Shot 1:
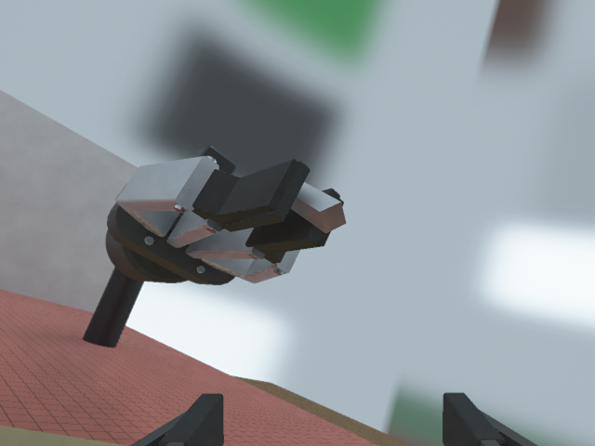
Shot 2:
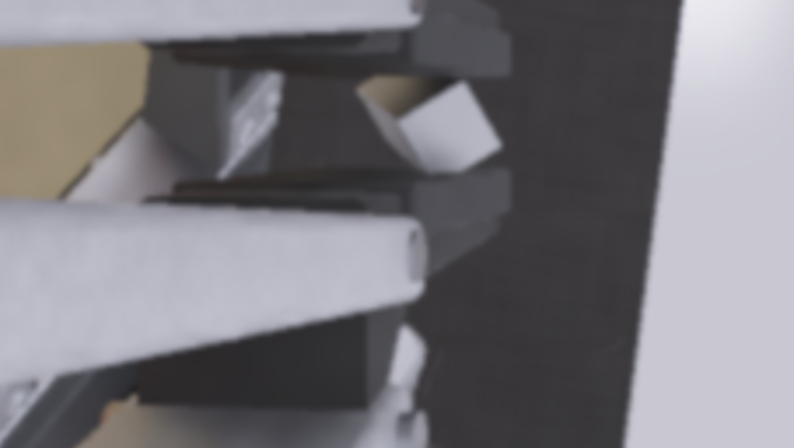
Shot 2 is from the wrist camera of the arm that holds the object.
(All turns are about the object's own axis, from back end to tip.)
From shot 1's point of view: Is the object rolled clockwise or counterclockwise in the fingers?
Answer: Clockwise
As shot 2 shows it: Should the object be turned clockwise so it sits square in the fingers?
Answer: Yes
